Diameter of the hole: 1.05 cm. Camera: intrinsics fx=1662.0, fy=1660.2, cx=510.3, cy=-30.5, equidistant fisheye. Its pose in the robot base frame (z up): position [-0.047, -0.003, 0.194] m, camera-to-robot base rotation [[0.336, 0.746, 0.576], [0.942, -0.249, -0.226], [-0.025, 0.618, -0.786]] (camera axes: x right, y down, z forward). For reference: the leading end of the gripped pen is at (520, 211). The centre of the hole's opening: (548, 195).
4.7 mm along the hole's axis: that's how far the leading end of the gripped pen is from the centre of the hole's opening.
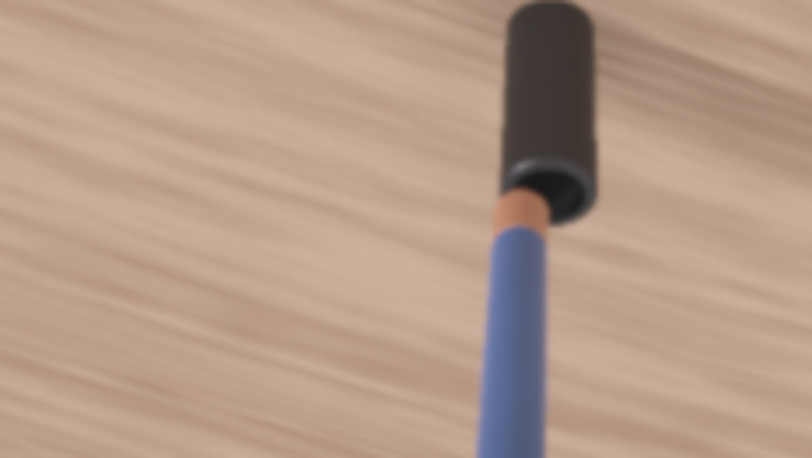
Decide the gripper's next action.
Tilt the gripped pen's rear end 21° away from the camera, pivoting on its leading end. Move the gripped pen 3.7 mm right and 1.6 mm away from the camera. Then guide it straight in.

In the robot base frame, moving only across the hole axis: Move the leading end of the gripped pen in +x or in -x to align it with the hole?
+x

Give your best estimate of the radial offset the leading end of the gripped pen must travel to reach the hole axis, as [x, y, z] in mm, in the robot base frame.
[2.8, 3.0, 0.0]

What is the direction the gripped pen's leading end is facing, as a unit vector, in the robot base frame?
[0.34, -0.12, -0.93]

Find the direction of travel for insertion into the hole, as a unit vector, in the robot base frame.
[0.00, 0.00, -1.00]
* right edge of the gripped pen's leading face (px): (540, 212)
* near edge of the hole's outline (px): (549, 168)
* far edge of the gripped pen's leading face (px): (520, 229)
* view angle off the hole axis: 46°
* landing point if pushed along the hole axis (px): (521, 186)
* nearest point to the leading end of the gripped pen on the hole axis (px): (548, 220)
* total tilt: 21°
